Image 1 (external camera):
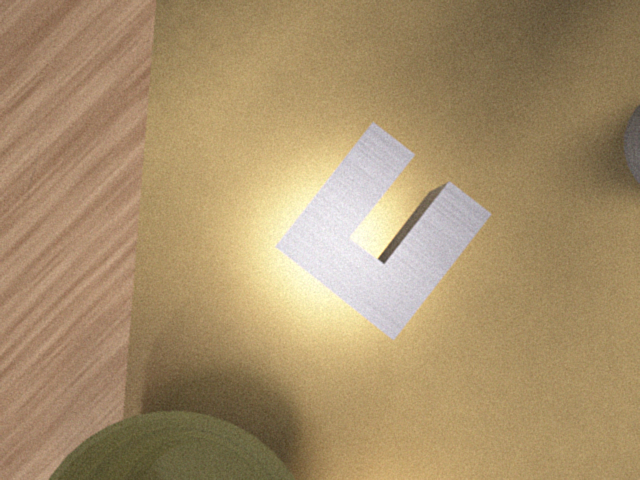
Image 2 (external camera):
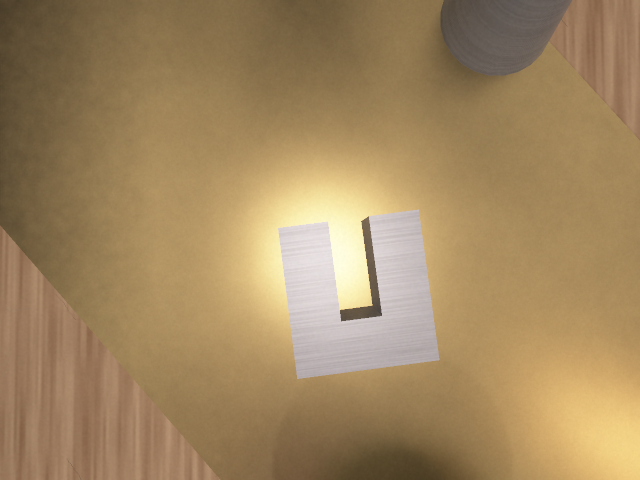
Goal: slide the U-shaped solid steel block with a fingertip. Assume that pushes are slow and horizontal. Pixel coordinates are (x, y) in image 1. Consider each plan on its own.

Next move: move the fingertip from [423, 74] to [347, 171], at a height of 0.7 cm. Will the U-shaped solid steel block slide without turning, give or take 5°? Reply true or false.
false

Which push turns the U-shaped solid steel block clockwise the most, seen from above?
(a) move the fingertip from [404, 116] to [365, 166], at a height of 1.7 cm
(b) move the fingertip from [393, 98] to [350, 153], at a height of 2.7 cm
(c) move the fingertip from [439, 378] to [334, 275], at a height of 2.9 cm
(c)

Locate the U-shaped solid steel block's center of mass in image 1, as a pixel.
[374, 236]

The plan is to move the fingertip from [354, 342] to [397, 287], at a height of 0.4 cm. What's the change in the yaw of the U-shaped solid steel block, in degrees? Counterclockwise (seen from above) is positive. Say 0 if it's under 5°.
20
